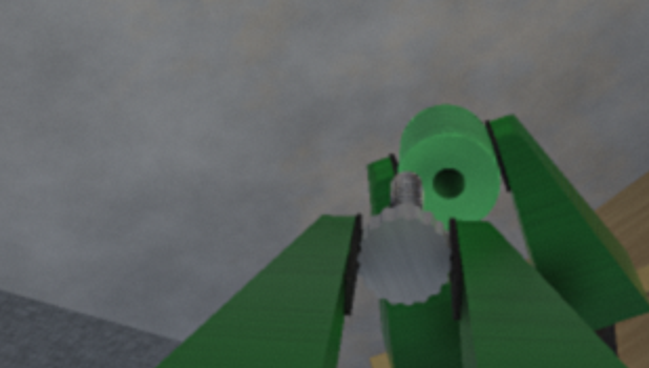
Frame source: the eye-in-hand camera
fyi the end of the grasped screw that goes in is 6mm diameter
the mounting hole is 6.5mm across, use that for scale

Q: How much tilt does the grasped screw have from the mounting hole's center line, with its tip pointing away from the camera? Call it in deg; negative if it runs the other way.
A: 0.0
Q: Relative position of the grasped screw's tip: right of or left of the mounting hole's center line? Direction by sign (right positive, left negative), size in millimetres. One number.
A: -8
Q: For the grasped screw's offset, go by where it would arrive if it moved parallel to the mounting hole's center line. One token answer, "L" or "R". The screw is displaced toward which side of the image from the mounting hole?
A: L
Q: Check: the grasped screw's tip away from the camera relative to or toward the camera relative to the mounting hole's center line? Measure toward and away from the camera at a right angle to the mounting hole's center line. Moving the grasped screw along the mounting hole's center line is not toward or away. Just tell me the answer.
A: toward
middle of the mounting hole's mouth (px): (448, 183)
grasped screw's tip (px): (407, 185)
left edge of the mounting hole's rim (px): (432, 184)
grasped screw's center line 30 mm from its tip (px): (404, 251)
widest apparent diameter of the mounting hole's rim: 33 px
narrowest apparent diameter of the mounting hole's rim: 31 px
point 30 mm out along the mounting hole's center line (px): (455, 246)
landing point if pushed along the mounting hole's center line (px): (407, 174)
